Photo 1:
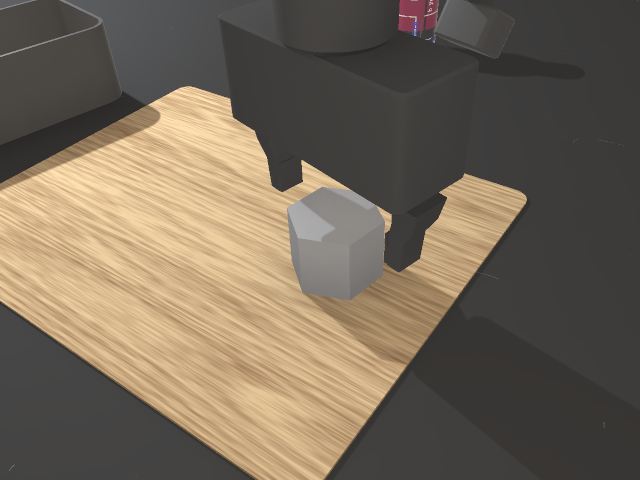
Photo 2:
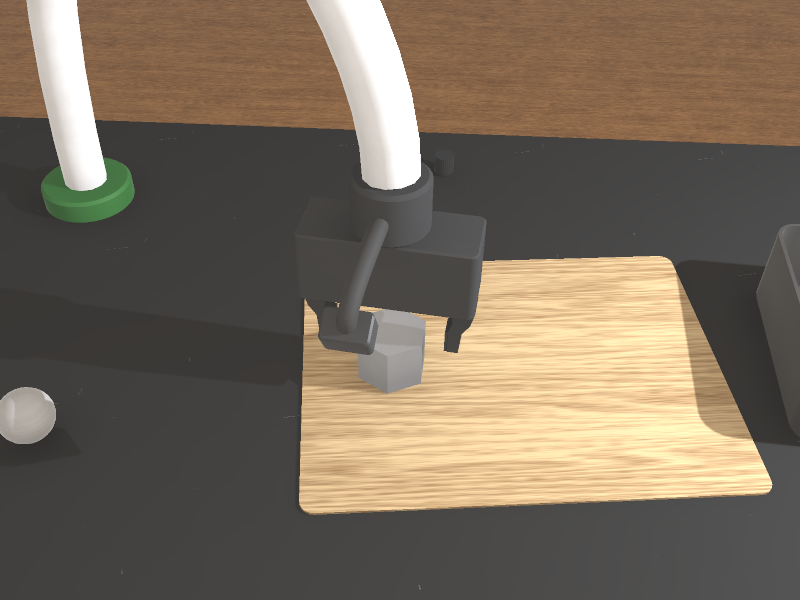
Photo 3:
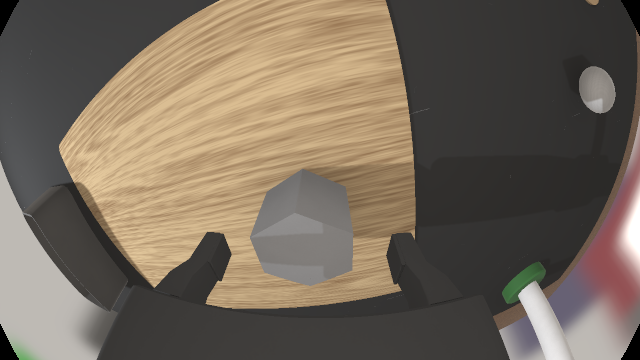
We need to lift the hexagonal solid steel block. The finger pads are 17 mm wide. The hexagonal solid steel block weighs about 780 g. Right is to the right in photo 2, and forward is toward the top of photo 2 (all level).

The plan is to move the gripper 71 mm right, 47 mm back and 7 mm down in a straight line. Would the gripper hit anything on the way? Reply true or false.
true
